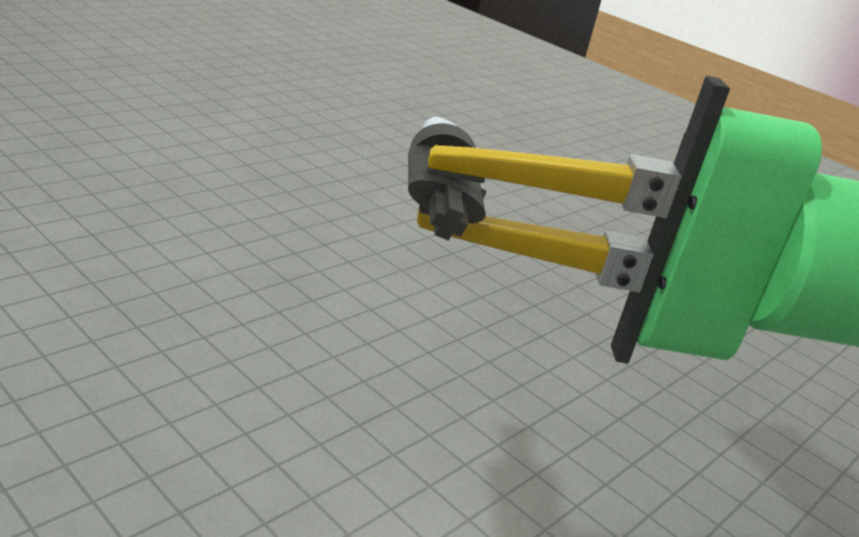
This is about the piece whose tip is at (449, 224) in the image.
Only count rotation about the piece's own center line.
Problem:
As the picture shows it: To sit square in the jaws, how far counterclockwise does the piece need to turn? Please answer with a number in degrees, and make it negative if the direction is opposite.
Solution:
14

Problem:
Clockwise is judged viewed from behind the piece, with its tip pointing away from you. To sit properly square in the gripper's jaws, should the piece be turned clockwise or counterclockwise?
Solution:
clockwise

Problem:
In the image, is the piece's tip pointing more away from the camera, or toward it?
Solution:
toward

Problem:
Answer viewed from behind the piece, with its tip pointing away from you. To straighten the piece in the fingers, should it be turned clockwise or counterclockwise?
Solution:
clockwise
